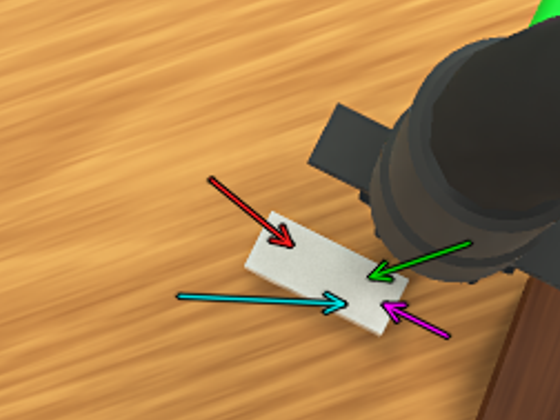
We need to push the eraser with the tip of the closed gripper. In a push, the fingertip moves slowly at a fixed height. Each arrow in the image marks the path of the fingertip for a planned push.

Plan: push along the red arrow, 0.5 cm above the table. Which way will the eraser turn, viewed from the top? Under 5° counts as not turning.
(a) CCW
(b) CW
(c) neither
c
